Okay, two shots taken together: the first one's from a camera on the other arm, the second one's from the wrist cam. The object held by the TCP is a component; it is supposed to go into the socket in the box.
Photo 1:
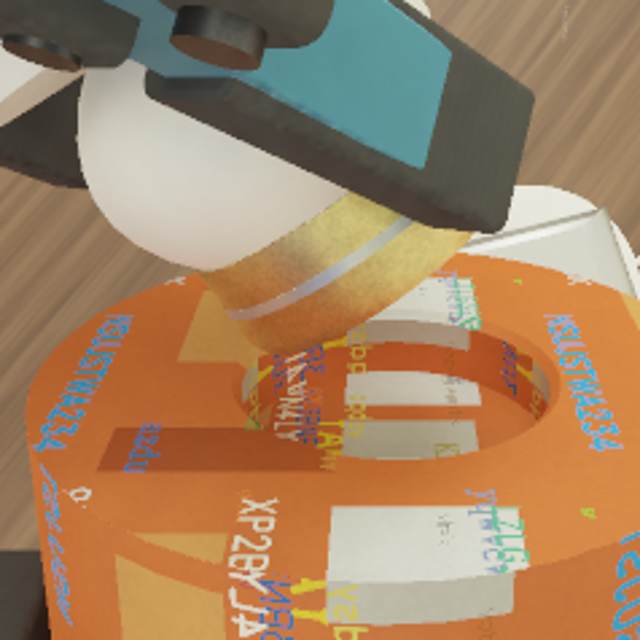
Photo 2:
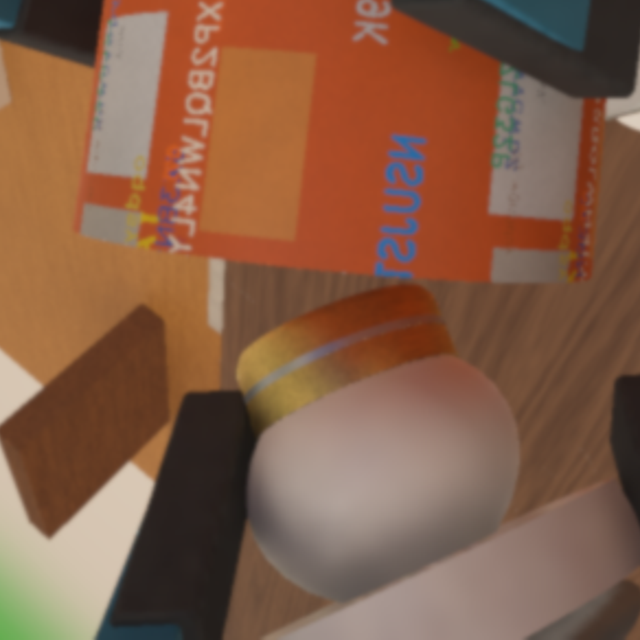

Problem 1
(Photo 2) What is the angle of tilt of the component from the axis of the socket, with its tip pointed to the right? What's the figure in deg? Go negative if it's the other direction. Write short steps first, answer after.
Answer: Tip at x=334, y=327
30 mm back along its center line: x=410, y=537
If it were straight, that would be at x=311, y=541
The difference has a component of 93.8 px to the right
At about 7.27 px/mm, that's 93.8 / 7.27 = 12.9 mm
Its tail end leans asin(12.9 / 30) = 25° that way, so its tip points to the left
Answer: -25

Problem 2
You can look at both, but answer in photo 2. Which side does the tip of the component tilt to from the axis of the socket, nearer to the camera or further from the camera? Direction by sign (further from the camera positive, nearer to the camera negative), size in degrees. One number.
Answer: 23
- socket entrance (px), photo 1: x=395, y=373
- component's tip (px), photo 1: x=377, y=267
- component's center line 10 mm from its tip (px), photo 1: x=322, y=189
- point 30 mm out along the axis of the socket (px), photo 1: x=397, y=94
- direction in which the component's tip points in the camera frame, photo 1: [0.56, 0.80, 0.22]
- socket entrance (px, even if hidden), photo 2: x=325, y=247
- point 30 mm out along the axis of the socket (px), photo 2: x=301, y=457
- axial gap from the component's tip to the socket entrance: 11.3 mm
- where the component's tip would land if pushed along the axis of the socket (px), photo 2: x=343, y=249
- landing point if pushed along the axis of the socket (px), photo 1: x=377, y=366

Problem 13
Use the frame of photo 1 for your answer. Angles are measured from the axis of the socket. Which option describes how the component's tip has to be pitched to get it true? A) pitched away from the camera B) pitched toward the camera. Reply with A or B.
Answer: A

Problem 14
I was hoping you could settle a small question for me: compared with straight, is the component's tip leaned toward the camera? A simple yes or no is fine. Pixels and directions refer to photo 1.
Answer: Yes
